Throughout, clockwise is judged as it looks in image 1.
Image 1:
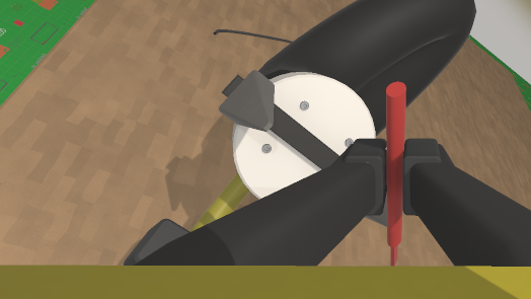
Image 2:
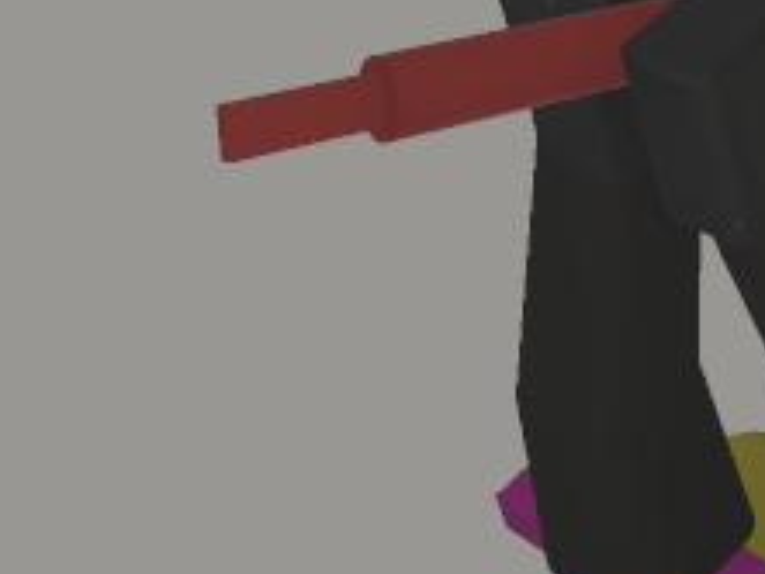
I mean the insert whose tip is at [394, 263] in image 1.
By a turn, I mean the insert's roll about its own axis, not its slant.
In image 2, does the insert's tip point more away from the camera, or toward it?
Toward
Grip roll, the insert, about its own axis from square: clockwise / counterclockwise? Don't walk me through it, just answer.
Clockwise
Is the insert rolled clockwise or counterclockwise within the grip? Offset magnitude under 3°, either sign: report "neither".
Clockwise
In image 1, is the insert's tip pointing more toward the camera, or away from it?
Away
